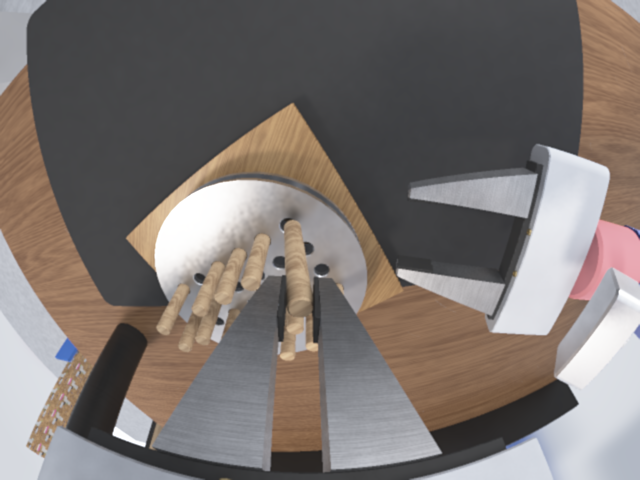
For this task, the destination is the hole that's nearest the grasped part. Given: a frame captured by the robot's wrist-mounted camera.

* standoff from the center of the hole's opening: 10.3 mm
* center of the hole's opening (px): (288, 225)
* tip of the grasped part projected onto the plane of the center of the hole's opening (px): (293, 221)
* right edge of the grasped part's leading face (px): (299, 228)
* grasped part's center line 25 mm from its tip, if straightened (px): (290, 244)
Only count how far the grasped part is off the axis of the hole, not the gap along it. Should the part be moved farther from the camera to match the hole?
Yes
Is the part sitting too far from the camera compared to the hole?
No
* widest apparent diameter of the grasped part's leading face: 15 px
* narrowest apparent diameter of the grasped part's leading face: 13 px
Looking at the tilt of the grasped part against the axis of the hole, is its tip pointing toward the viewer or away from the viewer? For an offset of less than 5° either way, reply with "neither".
neither
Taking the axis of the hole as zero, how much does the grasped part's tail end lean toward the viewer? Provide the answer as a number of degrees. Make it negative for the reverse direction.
3
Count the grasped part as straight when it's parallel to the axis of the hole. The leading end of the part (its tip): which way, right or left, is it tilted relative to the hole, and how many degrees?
Left, 5°
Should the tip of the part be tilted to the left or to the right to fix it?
The tip should be tilted to the right.
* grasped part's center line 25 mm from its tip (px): (293, 243)
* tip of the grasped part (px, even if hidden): (292, 227)
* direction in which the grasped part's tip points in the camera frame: [-0.13, -0.45, 0.88]
